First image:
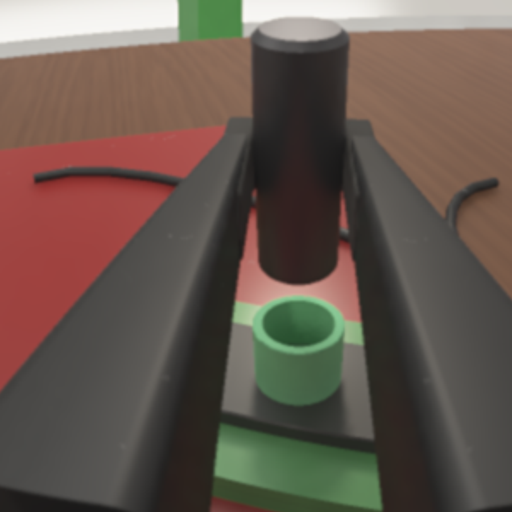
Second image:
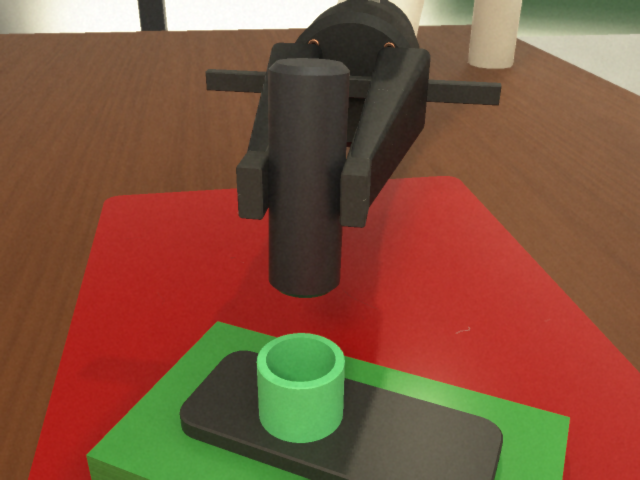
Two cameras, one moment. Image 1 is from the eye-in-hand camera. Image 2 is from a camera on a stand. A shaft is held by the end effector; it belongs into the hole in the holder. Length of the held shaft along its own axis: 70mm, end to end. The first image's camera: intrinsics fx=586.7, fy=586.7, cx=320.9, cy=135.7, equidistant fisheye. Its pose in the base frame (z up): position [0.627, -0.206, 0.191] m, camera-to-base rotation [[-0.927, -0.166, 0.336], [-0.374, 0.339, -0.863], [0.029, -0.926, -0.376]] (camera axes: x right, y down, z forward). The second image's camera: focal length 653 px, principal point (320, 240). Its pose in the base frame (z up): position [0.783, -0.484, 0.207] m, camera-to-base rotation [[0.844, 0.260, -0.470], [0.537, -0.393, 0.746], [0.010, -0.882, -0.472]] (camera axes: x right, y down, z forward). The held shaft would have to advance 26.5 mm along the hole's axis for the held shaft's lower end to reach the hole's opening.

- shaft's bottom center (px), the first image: (298, 263)
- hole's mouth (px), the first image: (298, 322)
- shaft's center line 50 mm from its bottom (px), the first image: (299, 106)
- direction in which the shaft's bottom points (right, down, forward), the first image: [-0.03, 0.88, 0.47]
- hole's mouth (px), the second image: (300, 358)
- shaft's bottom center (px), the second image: (304, 284)
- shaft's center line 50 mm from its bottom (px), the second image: (307, 132)
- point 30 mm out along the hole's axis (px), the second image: (300, 283)
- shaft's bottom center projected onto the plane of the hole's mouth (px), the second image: (304, 350)
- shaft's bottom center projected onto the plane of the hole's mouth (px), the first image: (297, 332)
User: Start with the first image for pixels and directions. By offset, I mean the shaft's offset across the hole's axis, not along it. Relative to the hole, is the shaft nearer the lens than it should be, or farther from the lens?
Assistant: Nearer
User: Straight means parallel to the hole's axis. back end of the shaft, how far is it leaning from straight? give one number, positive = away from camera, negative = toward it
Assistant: -6°
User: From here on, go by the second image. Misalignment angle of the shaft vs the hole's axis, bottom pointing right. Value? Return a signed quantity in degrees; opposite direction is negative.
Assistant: -1
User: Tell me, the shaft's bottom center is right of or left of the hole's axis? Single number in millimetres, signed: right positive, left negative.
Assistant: 1.2
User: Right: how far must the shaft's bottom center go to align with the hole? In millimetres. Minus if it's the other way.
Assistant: -1.2
